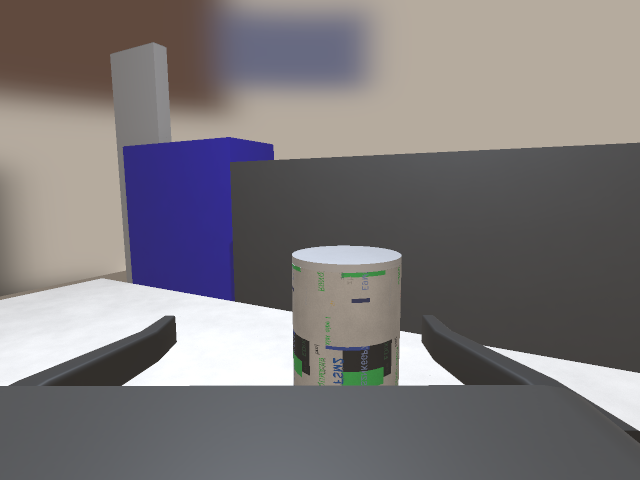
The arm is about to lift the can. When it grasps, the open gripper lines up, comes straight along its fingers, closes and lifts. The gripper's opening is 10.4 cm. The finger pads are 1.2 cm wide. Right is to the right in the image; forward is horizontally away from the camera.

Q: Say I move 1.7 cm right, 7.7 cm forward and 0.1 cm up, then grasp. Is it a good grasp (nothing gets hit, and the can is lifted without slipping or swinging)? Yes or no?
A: No

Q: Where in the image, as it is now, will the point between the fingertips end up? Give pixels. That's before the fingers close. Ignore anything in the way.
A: [333, 282]

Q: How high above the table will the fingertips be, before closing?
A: 9.6 cm

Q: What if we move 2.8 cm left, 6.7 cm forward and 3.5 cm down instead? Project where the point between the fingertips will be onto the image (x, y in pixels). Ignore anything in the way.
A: [259, 345]

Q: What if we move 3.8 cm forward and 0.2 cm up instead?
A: [302, 299]

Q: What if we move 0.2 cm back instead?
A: [298, 331]

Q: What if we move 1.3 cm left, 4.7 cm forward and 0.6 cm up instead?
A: [279, 287]

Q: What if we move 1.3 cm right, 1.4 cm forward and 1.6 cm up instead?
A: [328, 283]

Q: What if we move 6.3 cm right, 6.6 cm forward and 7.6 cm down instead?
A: [406, 407]

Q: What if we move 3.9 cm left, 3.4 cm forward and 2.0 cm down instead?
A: [227, 342]

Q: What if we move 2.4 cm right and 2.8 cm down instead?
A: [355, 390]
